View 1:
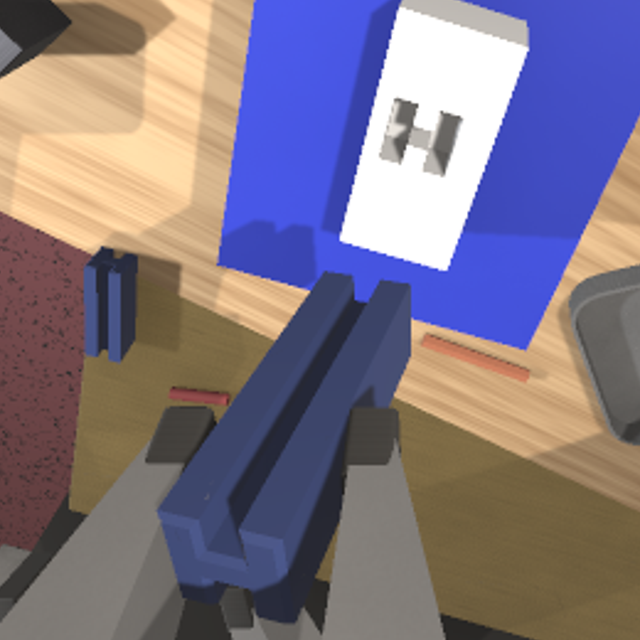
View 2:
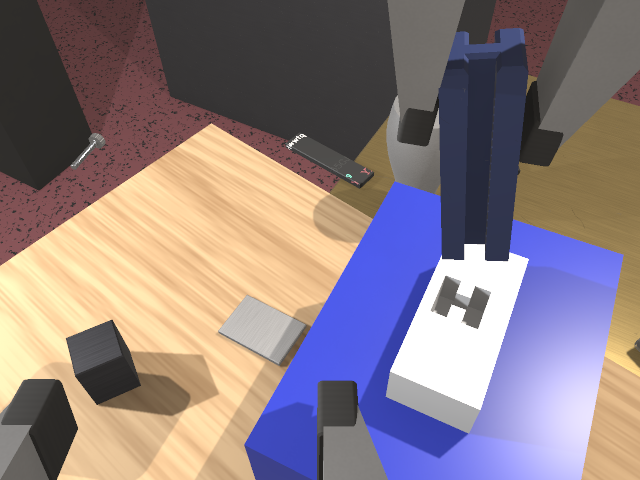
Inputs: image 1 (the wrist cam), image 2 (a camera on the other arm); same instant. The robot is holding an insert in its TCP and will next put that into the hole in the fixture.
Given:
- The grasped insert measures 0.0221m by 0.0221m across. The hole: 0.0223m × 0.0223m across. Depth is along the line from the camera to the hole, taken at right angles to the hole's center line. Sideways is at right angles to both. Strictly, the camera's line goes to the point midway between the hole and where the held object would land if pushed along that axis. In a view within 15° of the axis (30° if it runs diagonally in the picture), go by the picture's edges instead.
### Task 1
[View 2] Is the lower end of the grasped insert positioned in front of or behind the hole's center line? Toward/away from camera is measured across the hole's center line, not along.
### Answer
in front
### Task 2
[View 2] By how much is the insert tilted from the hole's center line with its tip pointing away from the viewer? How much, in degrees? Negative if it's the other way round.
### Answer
-1
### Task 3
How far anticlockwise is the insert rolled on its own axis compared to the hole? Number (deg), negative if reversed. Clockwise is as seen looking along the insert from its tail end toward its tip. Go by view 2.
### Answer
16
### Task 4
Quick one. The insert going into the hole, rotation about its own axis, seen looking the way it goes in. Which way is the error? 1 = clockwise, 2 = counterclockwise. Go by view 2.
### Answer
2
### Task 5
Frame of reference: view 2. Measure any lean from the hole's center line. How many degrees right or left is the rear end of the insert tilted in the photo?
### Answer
9° left.
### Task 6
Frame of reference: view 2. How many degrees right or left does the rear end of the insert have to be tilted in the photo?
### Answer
9° right.
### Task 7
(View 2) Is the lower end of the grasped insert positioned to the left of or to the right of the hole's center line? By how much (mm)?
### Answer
2.1 mm left
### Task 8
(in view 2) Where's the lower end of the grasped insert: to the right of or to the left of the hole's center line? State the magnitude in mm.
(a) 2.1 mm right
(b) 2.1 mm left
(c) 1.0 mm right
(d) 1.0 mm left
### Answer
b
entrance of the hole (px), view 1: (420, 138)
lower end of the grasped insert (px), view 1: (370, 311)
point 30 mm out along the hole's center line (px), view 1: (408, 184)
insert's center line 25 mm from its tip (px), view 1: (334, 376)
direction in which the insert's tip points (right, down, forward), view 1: [0.24, -0.48, 0.85]
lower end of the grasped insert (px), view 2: (474, 239)
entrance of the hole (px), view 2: (461, 301)
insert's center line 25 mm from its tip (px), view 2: (476, 187)
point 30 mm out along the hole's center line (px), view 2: (473, 262)
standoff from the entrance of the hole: 64.8 mm
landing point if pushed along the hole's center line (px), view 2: (446, 331)
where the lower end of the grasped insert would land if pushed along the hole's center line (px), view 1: (403, 185)
